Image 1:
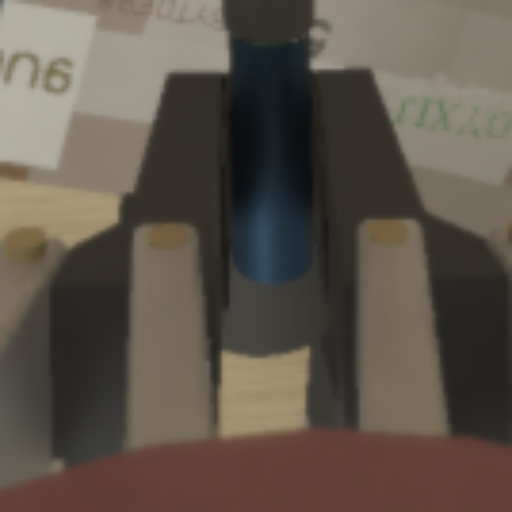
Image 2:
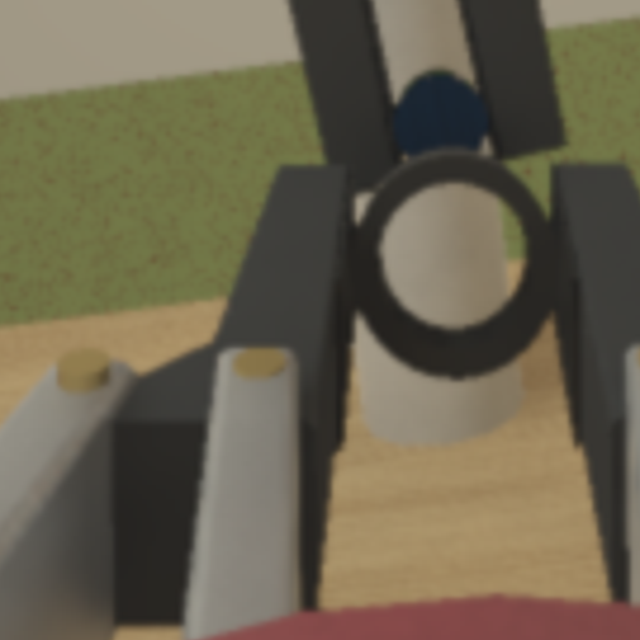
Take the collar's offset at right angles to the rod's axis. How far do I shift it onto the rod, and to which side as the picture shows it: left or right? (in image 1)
2 mm to the right
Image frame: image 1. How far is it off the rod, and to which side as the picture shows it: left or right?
2 mm to the left
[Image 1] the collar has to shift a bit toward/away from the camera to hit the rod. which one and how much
toward, 14 mm
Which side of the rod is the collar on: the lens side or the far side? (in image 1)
the far side
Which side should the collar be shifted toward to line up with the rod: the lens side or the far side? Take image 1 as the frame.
the lens side
